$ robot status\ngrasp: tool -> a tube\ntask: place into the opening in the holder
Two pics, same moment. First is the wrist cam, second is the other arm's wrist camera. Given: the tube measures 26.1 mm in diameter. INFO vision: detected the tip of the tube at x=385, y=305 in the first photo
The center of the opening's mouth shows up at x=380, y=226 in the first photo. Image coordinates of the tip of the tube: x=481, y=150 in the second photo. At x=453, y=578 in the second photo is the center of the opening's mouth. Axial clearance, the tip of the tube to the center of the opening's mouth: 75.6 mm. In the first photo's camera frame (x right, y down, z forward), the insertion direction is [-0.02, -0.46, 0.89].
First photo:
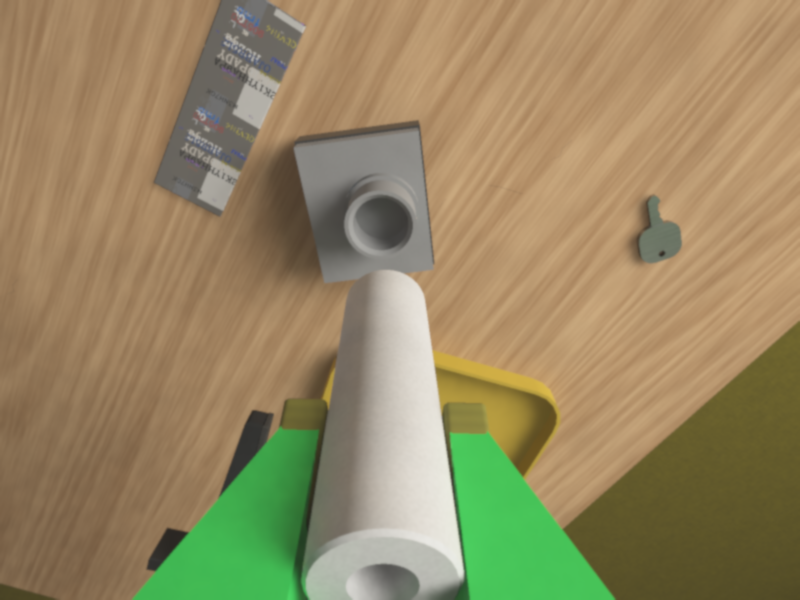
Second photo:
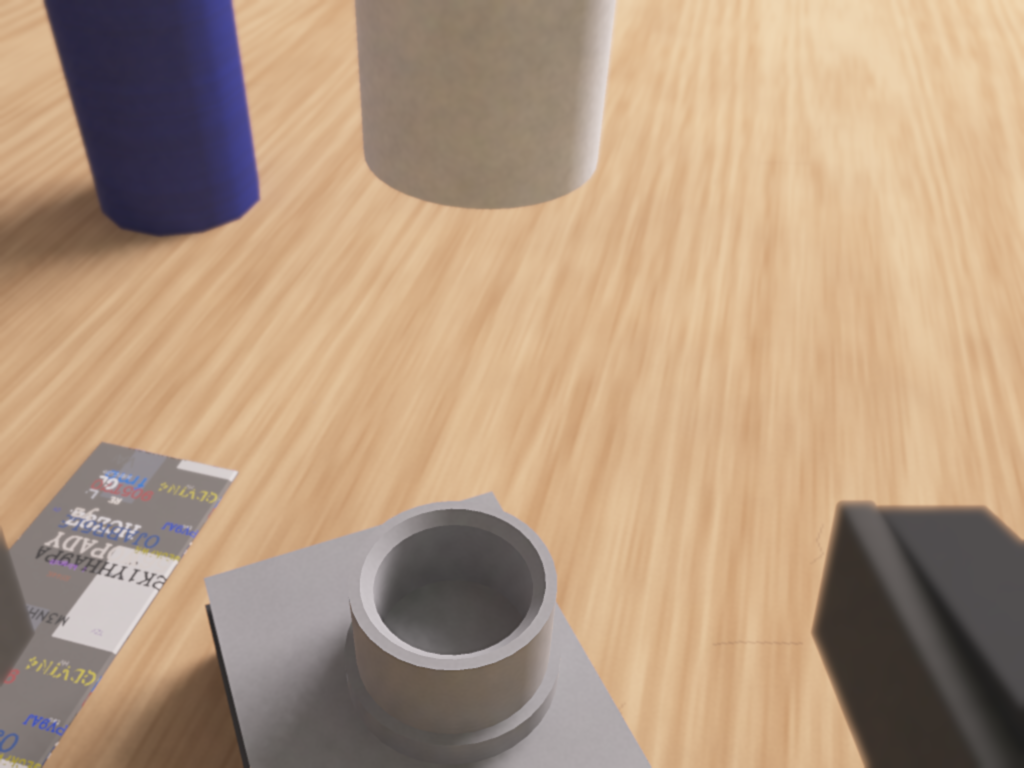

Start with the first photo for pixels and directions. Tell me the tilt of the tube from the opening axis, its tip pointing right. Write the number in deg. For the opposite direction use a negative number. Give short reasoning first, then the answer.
Tip at x=385, y=305
50 mm back along its center line: x=384, y=408
If it were straight, that would be at x=382, y=409
The difference has a component of 1.9 px right
At about 4.22 px/mm, that's 1.9 / 4.22 = 0.5 mm
Its back end leans asin(0.5 / 50) = 1° that way, so its tip points left
=> -1
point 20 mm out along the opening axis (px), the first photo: x=379, y=242
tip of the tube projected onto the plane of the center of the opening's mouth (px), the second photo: x=473, y=575
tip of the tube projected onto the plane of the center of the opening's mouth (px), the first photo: x=387, y=226
